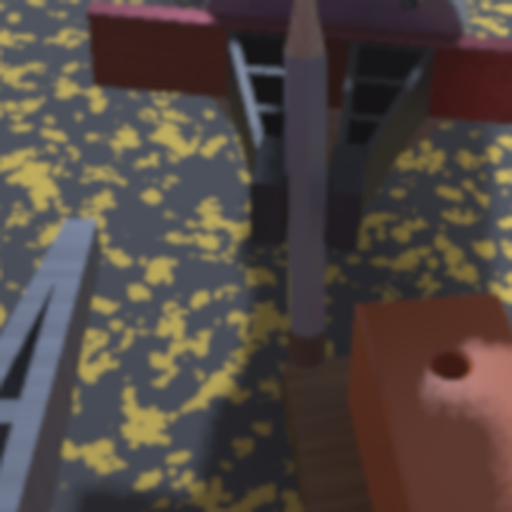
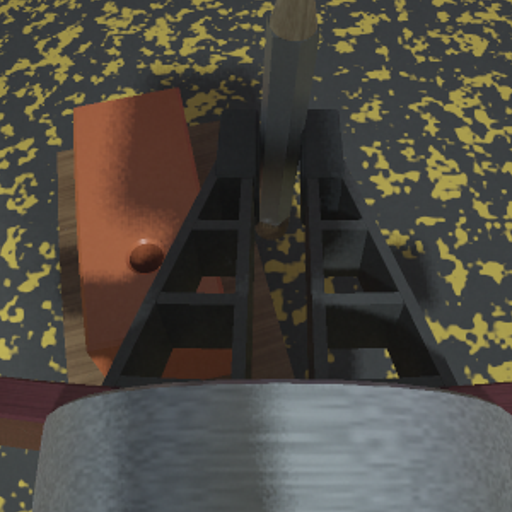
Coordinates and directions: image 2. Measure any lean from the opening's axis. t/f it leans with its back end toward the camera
true
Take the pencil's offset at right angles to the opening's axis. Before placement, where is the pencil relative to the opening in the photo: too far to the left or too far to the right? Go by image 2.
It's too far to the right.
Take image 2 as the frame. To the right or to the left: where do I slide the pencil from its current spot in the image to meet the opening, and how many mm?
To the left, 31.2 mm
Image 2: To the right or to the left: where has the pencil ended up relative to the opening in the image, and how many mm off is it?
To the right, 31.2 mm
